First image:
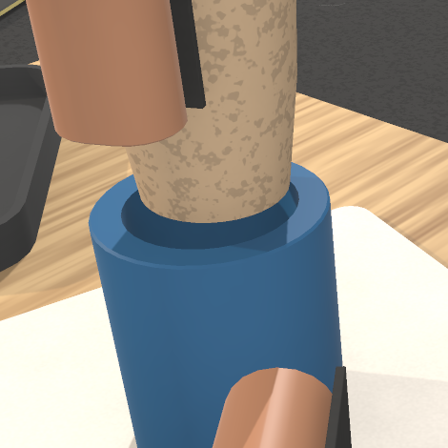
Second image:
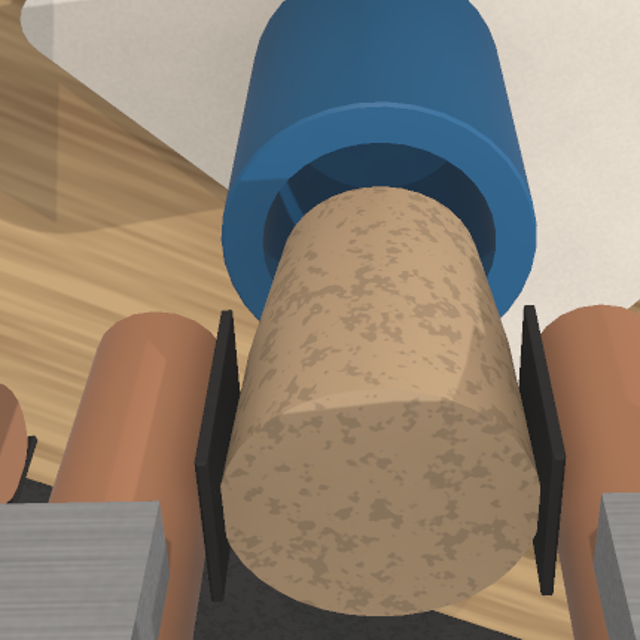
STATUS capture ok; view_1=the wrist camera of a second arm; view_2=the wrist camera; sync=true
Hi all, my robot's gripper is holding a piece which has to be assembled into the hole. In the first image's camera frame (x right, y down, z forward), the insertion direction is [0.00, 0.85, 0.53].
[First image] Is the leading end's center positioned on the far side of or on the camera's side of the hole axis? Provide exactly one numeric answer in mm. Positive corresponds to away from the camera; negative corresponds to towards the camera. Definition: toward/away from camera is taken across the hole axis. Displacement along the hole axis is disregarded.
-0.5
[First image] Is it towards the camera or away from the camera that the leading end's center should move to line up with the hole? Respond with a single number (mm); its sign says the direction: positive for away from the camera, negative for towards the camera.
+0.5
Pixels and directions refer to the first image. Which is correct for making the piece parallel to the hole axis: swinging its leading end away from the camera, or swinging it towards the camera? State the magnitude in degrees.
towards, 1°
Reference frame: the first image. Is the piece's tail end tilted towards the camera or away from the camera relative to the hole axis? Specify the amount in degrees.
towards, 1°
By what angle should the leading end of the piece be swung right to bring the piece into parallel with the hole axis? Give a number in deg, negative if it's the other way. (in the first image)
+1
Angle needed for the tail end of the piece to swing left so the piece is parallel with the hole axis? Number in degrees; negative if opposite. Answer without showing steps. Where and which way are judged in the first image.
+1
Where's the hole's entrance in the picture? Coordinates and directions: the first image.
(211, 204)
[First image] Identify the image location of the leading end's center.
(215, 185)
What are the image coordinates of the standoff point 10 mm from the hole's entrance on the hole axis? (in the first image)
(203, 147)
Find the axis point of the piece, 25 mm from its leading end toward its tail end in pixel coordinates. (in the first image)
(198, 35)
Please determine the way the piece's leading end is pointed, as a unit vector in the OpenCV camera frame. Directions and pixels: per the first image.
[-0.03, 0.84, 0.54]
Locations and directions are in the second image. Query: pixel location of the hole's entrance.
(379, 245)
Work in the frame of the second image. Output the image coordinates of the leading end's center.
(380, 270)
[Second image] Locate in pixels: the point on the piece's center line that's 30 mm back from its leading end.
(380, 452)
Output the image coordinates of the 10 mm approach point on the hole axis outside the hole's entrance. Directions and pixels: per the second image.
(380, 293)
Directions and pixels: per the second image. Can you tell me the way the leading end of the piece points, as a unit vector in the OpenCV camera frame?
[-0.01, -0.53, 0.85]
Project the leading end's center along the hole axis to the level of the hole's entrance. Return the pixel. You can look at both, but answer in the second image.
(379, 253)
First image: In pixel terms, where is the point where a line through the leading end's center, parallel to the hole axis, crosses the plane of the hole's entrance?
(218, 204)
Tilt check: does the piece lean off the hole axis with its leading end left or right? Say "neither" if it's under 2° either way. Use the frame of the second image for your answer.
neither
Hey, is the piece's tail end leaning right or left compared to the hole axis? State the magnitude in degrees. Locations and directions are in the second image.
0°
